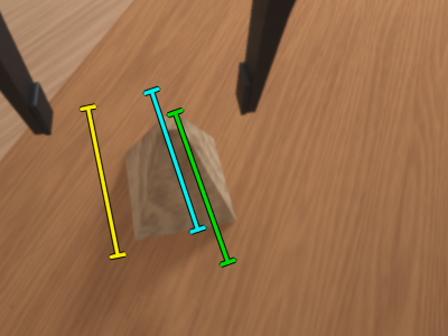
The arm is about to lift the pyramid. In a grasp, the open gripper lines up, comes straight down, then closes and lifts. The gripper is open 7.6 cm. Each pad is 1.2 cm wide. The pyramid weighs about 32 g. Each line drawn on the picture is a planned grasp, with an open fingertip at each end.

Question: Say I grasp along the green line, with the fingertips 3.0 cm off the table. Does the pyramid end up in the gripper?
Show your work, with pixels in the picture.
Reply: Open fingertips: [175, 112] and [227, 262]
Way in: clear.
The fingers overlap it by 2.5 cm from their tips.
Width at the pads: 2.7 cm
Once gripped, the pads press on it about 20° from head-on.
Weight: about 32 g
Center of mass: [176, 170], 0.7 cm horizontally from the middle of where it's gripped
The pads can hold that.
Answer: Yes
